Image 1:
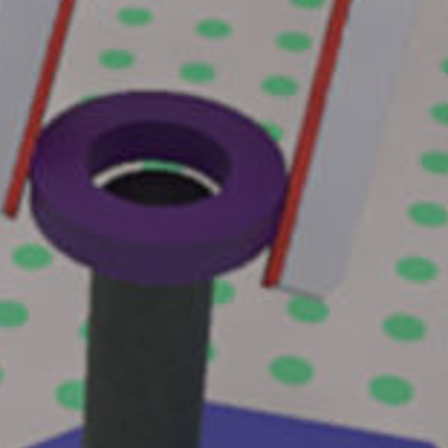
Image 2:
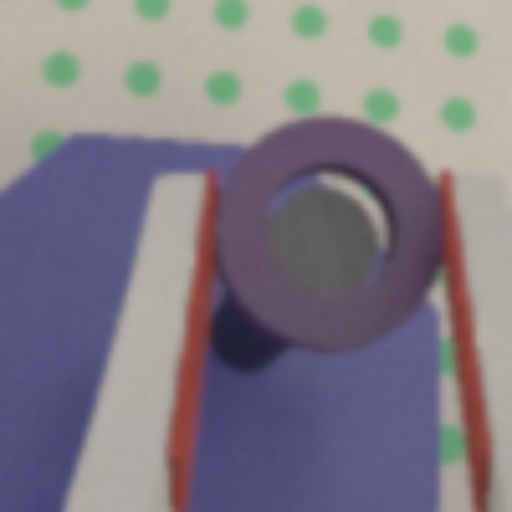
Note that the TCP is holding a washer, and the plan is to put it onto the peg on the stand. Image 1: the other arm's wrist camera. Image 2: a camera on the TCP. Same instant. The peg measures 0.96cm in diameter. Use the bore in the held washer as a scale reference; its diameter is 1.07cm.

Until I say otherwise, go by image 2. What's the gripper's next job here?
It's lined up and straight, so guide it straight on.
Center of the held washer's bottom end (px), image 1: (154, 206)
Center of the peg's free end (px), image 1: (157, 205)
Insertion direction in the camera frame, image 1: [0.02, 0.82, 0.57]
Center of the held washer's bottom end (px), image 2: (324, 237)
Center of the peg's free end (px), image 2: (322, 242)
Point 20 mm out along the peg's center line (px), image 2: (367, 188)
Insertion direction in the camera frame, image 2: [-0.16, 0.36, 0.92]
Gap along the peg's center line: 0.2 mm
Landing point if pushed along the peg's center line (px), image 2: (324, 238)
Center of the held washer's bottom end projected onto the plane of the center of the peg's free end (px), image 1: (154, 208)
